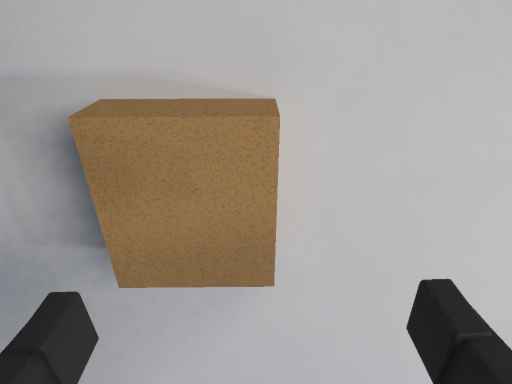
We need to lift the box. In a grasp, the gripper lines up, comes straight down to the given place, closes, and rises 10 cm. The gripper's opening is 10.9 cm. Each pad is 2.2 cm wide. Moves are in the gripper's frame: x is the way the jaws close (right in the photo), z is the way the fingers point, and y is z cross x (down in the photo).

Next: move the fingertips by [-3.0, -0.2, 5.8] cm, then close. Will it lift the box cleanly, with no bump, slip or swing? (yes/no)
yes
